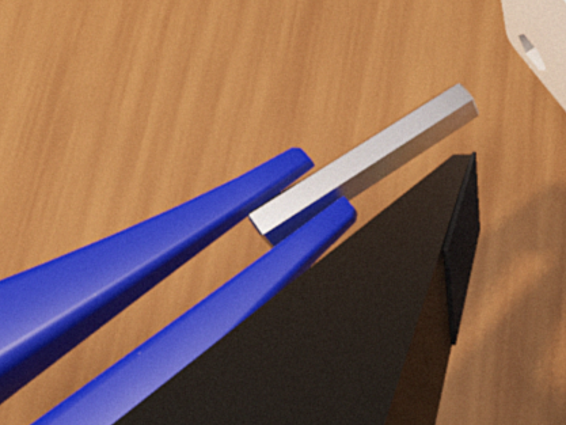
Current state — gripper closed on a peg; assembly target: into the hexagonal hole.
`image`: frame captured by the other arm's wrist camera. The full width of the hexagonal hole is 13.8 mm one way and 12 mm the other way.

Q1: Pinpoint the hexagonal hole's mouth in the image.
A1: [531, 52]
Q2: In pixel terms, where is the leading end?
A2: [467, 98]
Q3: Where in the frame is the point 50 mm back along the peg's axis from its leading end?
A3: [313, 197]
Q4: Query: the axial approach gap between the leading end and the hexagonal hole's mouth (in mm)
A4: 22.9 mm
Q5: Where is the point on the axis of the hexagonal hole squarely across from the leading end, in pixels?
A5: [467, 96]
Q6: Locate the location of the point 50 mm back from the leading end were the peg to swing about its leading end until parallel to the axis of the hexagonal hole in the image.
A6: [318, 200]
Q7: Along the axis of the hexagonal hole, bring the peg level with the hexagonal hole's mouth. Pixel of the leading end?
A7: [531, 54]
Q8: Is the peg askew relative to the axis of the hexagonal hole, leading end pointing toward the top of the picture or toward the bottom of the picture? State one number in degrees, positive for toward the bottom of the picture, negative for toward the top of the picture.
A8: 2
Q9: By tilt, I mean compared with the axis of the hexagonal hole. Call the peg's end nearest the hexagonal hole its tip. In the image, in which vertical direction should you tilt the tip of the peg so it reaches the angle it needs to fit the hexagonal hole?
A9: Up
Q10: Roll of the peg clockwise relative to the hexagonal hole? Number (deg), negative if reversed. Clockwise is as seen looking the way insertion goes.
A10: 1
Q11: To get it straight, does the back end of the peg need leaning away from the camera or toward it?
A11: Away from the camera
